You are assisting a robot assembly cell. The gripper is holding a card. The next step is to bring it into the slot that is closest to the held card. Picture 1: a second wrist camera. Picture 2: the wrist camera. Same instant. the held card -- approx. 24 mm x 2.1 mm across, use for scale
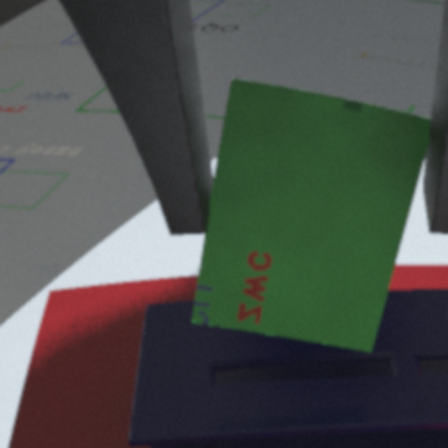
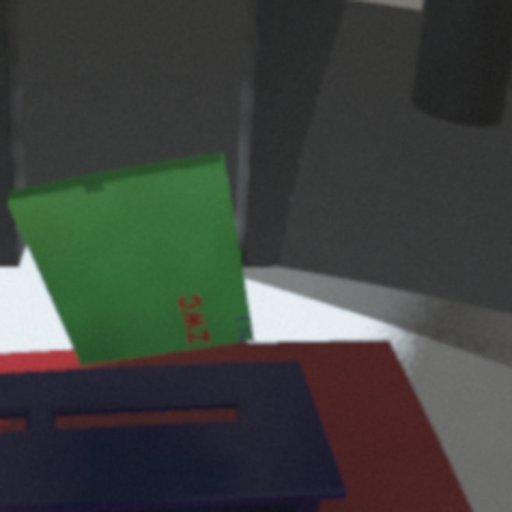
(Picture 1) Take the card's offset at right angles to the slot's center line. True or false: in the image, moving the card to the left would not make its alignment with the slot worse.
False
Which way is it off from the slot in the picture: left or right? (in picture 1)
Left
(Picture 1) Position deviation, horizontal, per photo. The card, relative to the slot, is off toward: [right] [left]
Left
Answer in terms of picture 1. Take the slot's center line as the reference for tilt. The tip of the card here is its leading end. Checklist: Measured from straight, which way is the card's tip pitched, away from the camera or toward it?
The tip is pitched 17° toward the camera.
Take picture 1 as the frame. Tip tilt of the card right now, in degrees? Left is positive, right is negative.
+13°
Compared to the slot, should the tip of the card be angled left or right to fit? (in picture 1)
Right.
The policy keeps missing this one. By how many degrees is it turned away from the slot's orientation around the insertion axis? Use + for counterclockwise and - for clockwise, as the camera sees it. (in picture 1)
-4°
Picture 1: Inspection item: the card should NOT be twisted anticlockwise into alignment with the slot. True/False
False
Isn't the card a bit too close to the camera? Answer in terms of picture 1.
Yes
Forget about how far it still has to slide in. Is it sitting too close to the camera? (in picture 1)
Yes
